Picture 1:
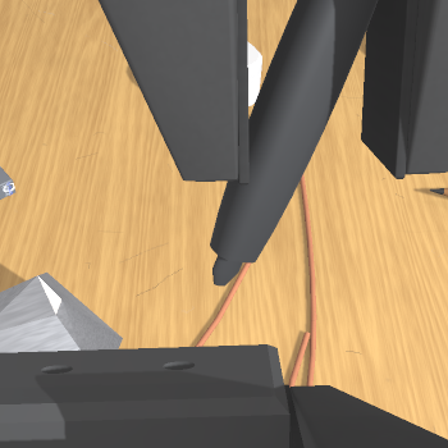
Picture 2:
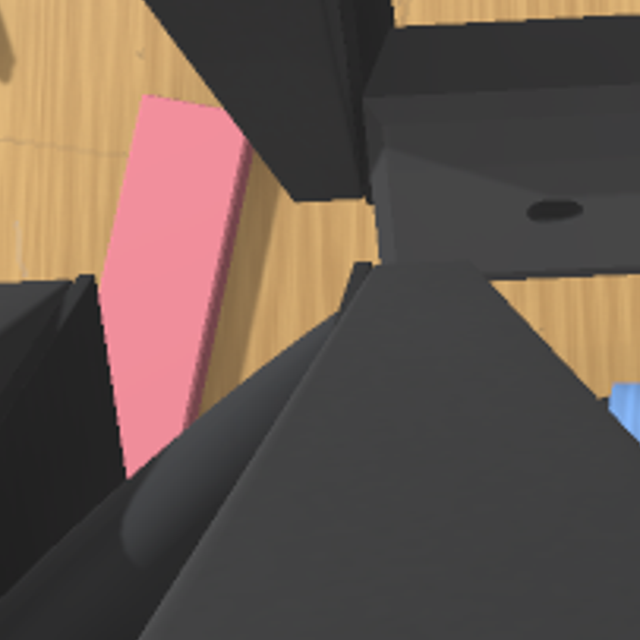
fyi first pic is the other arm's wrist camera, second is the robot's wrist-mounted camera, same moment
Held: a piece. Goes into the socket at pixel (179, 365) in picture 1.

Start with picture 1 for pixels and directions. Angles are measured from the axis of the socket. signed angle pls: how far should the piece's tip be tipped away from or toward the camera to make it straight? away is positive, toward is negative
-4°
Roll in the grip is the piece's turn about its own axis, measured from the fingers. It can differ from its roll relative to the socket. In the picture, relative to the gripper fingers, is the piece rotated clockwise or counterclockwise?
It's rotated counterclockwise.
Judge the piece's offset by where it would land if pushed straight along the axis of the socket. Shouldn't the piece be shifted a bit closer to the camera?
No
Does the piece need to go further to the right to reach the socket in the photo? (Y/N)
N
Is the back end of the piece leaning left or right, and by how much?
Right, 22°
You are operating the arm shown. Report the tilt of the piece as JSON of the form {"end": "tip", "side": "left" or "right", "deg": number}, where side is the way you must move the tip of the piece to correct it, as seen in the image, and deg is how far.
{"end": "tip", "side": "right", "deg": 22}
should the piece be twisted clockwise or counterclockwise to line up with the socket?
clockwise
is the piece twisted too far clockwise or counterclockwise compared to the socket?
counterclockwise
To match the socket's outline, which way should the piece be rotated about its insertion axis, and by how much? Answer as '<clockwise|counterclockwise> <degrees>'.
clockwise 26
